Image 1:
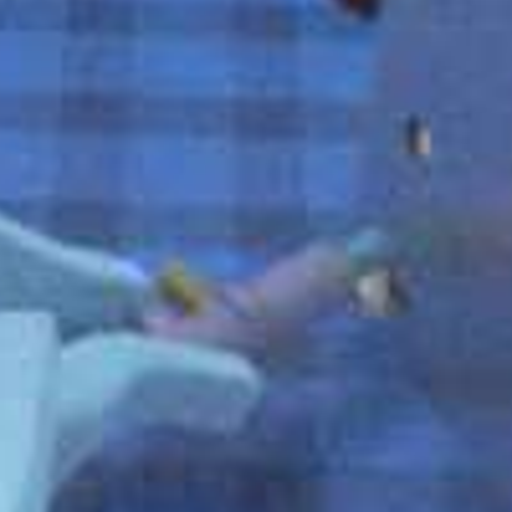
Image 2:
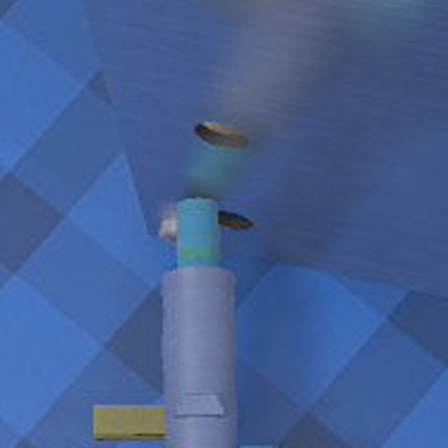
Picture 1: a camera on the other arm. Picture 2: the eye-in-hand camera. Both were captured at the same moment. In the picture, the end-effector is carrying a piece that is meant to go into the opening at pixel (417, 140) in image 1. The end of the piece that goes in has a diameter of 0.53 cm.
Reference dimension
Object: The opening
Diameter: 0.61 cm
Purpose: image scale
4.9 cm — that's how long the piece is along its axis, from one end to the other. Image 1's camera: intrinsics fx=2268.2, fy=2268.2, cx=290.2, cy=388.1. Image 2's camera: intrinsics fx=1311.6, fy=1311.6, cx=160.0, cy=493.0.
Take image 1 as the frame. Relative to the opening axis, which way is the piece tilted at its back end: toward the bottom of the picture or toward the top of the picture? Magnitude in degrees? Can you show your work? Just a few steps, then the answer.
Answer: Tip at [383, 245]
30 mm back along its center line: [219, 339]
If it were straight, that would be at [187, 303]
The difference has a component of 42.1 px toward the bottom of the picture
At about 7.58 px/mm, that's 42.1 / 7.58 = 5.6 mm
Its back end leans asin(5.6 / 30) = 11° that way, so its tip points toward the top of the picture
So: down, 11°
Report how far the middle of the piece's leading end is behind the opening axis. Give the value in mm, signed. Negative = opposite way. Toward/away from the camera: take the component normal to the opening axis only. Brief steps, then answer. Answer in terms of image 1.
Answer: Image 1: tip at [383, 245], opening at [417, 140]
Image 2: tip at [197, 205], opening at [221, 135]
Let g be the gap along the axis, d the offset away from image 1's camera, and s the offset downward in image 1
s ≈ 12.3 mm
In image 1 it looks 8.4 mm out along the axis: 0.89 g + 0.46 d - 0.01 s = 8.4
In image 2 it looks -0.7 mm across the axis (right is positive): -0.61 d + 0.79 s = -0.7
Solving: g = 0.8 mm, d = 17.1 mm
So: 17.1
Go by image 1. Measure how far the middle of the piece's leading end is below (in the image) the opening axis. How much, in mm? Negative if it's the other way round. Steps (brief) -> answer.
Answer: Tip at [383, 245], opening at [417, 140]
Gap along the axis ≈ 0.8 mm
Pushed straight in, it lands at [388, 244]
Its miss has a component of 92.0 px toward the bottom of the picture
Scale that way ≈ 7.46 px/mm
Offset = 92.0 / 7.46 = 12.3 mm
So: 12.3
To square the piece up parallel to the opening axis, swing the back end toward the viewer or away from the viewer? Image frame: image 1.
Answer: away
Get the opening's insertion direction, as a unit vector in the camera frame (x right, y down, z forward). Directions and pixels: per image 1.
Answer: [0.88, -0.28, 0.38]
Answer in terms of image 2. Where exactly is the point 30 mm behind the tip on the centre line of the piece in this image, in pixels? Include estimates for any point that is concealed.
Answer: [200, 438]
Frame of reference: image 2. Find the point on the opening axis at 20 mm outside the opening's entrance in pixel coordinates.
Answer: [177, 305]
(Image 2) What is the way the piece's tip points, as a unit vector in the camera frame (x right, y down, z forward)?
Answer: [-0.01, -0.99, 0.15]
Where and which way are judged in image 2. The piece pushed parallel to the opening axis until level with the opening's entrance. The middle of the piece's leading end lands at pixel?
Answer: [198, 199]
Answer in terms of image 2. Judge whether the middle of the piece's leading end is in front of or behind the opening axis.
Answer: behind
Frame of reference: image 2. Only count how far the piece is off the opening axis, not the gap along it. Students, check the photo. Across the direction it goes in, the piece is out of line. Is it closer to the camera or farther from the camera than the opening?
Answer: Farther
